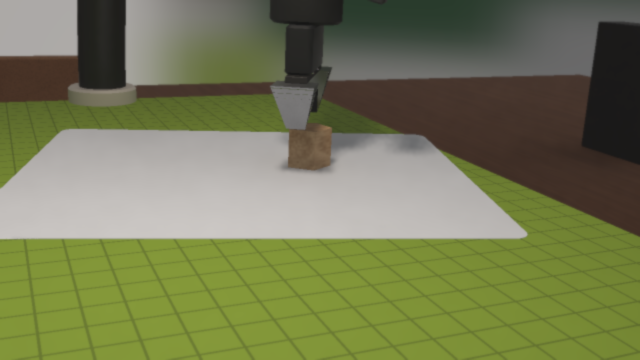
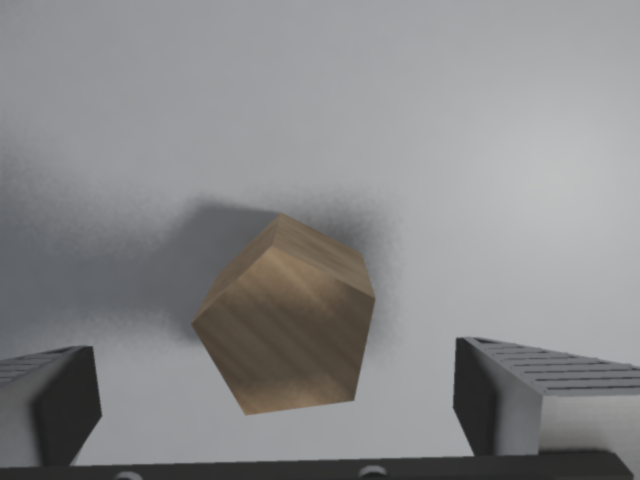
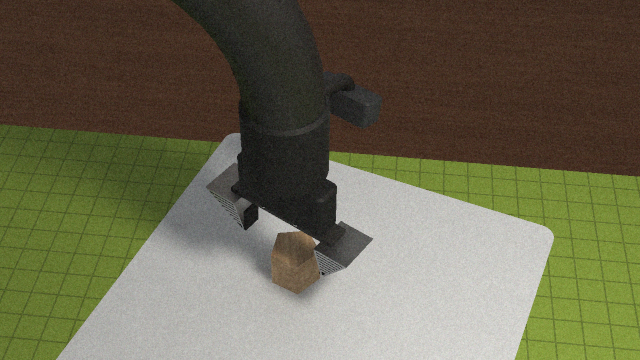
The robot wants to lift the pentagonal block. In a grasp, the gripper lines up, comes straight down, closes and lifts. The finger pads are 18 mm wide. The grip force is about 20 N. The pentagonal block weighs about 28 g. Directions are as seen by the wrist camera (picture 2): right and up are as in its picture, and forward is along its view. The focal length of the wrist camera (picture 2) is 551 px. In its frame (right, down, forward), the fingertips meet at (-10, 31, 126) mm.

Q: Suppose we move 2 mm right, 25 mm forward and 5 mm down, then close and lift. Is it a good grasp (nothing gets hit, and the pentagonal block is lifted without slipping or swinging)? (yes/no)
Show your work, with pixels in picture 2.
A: Open fingertips: (140, 376) and (437, 369)
Their height above the table: 22 mm
Way in: clear.
The fingers overlap it by 16 mm from their tips.
Width at the pads: 33 mm
Once gripped, the pads press on it about 20° from head-on.
Weight: about 28 g
Center of mass: (290, 309), 16 mm horizontally from the middle of where it's gripped
The pads can hold that.
Answer: yes

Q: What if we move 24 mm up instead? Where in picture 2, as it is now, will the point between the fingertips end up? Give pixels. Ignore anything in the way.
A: (276, 271)

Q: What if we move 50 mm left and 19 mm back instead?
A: (11, 401)

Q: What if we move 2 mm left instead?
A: (268, 377)

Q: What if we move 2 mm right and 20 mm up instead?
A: (283, 290)

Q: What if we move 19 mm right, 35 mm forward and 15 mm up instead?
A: (351, 295)

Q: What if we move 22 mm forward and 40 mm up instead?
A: (282, 208)

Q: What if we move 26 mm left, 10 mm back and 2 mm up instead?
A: (146, 377)

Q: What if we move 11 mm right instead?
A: (323, 377)
